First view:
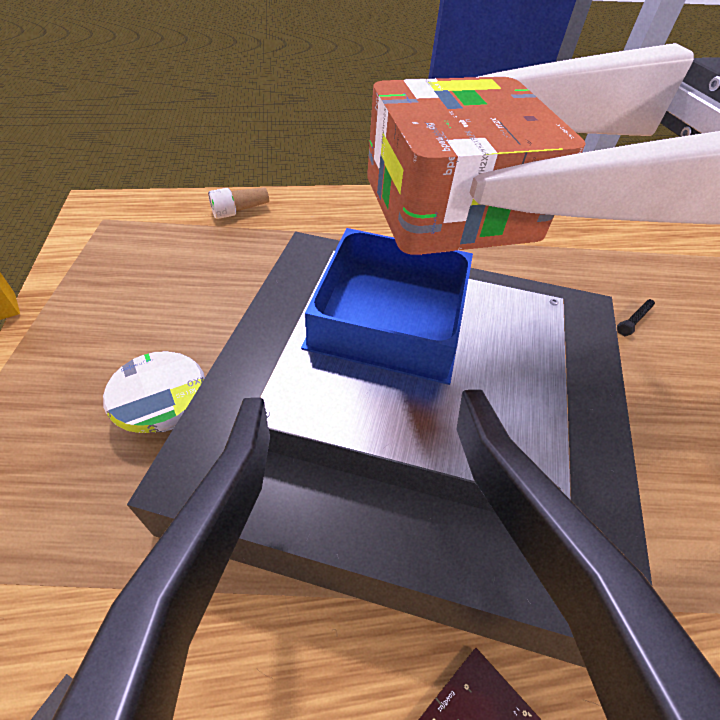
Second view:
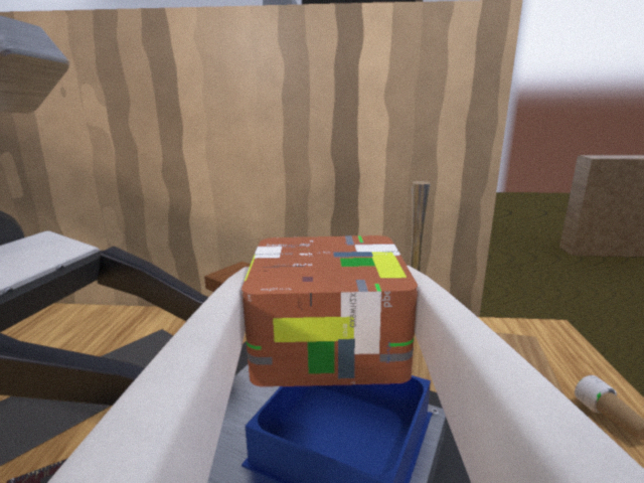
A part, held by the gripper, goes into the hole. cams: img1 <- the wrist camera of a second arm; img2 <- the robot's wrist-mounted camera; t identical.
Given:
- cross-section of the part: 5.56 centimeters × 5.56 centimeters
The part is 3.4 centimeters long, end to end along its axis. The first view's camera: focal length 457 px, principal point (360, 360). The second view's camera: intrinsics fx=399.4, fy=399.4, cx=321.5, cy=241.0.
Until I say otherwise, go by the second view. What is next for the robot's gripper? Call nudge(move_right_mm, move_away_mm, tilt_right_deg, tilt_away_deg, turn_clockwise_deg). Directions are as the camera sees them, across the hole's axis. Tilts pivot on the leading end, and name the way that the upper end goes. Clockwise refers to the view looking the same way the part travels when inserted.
nudge(7.3, 15.5, 1, 0, 28)
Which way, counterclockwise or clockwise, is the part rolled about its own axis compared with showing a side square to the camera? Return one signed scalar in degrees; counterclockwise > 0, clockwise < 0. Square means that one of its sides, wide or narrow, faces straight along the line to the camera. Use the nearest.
+1.7
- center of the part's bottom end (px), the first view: (451, 203)
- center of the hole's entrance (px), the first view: (395, 280)
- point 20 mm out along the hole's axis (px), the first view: (400, 244)
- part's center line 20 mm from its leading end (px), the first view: (462, 152)
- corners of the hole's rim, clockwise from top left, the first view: (348, 229), (470, 254), (454, 344), (308, 311)
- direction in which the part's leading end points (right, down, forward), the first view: [-0.05, 0.63, 0.78]
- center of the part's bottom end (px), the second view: (328, 339)
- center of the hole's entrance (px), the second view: (344, 401)
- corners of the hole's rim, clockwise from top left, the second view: (315, 349), (427, 381), (389, 481), (249, 424)
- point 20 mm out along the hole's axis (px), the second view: (345, 365)
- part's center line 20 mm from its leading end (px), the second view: (327, 293)
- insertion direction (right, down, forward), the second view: [0.00, 0.95, 0.32]
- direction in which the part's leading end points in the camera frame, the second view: [0.01, 0.95, 0.32]
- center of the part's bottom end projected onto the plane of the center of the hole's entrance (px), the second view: (328, 426)
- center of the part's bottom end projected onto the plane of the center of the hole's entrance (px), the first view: (431, 289)
